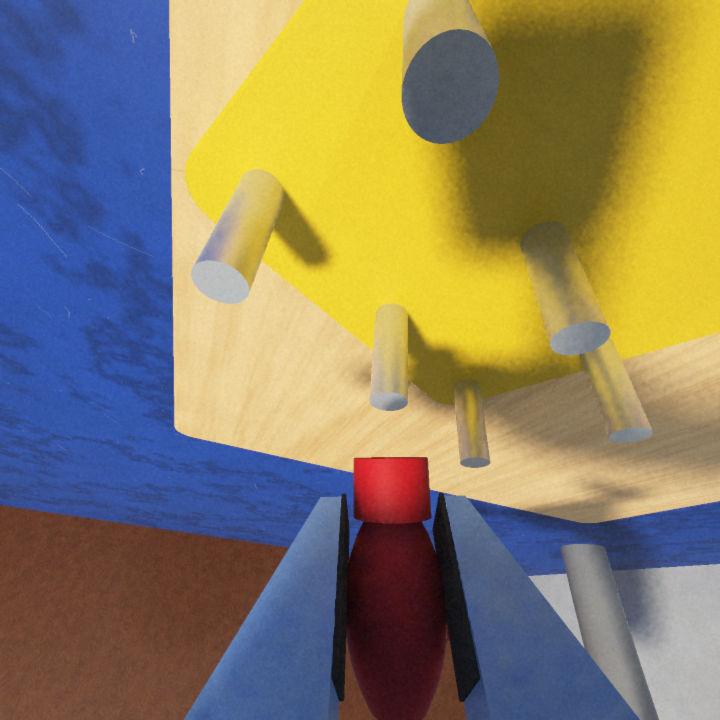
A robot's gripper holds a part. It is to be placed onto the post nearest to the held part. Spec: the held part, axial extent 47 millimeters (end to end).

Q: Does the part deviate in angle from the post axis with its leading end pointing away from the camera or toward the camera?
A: Toward

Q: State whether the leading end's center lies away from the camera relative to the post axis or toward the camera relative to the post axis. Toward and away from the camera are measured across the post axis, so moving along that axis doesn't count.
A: Toward

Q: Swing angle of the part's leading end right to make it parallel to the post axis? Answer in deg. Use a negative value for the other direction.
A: 4

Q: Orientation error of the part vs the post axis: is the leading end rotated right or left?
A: Left

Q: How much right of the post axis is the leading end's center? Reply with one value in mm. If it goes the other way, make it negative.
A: 0.9

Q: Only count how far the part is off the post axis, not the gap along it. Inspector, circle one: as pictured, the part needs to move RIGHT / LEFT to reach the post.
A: Left

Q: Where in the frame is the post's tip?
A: x=388, y=401

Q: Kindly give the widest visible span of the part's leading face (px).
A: 74 px

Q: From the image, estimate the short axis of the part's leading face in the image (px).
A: 1 px

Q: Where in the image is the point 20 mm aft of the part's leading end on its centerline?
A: x=393, y=552

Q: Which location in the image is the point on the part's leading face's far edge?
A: x=389, y=457

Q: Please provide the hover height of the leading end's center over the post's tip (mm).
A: 20.4 mm

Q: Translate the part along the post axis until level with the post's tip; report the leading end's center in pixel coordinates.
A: x=392, y=383

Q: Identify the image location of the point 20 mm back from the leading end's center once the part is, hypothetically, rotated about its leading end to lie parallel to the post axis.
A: x=387, y=554
